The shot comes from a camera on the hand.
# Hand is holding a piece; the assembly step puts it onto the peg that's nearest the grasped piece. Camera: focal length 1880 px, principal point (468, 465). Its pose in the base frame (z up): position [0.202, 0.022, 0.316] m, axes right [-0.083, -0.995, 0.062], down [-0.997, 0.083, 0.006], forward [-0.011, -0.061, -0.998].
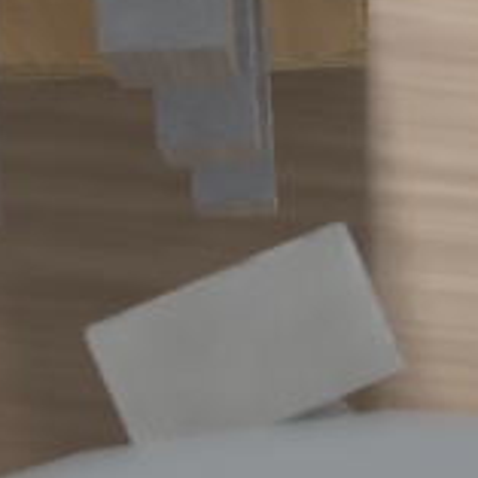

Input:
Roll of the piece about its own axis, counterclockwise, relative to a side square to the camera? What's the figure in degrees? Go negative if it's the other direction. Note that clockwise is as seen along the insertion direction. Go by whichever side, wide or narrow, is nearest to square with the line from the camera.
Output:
2
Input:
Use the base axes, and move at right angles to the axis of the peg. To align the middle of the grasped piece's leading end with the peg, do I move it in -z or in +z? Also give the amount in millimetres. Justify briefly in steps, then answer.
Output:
Move right ≈ -2.6 mm, along [-0.03, -1.00, -0.07]
Move away from the camera ≈ -1.2 mm, along [0.00, 0.07, -1.00]
z: -2.6 × -0.07 + -1.2 × -1.0 = 1.4 mm
So: +z, 1.4 mm
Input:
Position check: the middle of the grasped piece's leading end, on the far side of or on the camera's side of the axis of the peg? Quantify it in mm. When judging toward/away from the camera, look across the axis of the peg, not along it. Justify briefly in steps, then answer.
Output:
Leading end at (220, 277), peg at (171, 68)
Gap along the axis ≈ 14.2 mm
Pushed straight on, it lands at (209, 71)
Its miss has a component of 3.5 px away from the camera
Scale that way ≈ 3.02 px/mm
Offset = 3.5 / 3.02 = 1.2 mm
So: Far side, 1.2 mm
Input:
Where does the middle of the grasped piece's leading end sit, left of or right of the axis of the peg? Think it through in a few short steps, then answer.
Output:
Leading end at (220, 277), peg at (171, 68)
Gap along the axis ≈ 14.2 mm
Pushed straight on, it lands at (209, 71)
Its miss has a component of 38.4 px right
Scale that way ≈ 14.75 px/mm
Offset = 38.4 / 14.75 = 2.6 mm
So: Right
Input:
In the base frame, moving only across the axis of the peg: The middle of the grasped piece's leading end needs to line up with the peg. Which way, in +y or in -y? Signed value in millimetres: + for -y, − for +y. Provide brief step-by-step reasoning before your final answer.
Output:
Move right ≈ -2.6 mm, along [-0.03, -1.00, -0.07]
Move away from the camera ≈ -1.2 mm, along [0.00, 0.07, -1.00]
y: -2.6 × -1.0 + -1.2 × 0.07 = 2.5 mm
So: -2.5
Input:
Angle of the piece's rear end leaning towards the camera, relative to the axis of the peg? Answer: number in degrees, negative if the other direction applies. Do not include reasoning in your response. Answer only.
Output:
-3
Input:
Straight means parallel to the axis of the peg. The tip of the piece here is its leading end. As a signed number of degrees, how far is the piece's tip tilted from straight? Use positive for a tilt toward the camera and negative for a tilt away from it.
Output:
+3°
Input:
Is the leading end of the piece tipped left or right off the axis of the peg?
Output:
Left
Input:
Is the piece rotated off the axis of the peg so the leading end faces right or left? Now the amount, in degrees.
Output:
Left, 21 degrees
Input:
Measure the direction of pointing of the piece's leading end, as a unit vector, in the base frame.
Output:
[0.94, 0.32, 0.08]
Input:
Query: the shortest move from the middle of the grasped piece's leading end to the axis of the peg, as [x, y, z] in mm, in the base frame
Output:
[0.1, 2.5, 1.3]
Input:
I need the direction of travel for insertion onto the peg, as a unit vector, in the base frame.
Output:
[1.00, -0.03, 0.00]
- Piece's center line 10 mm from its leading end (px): (278, 410)
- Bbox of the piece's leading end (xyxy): [79, 218, 343, 330]
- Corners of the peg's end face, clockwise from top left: (98, 52), (225, 47), (237, 84), (121, 88)
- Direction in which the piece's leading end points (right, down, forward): [-0.39, -0.91, -0.11]
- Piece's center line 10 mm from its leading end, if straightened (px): (228, 422)
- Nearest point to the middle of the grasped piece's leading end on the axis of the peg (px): (182, 277)
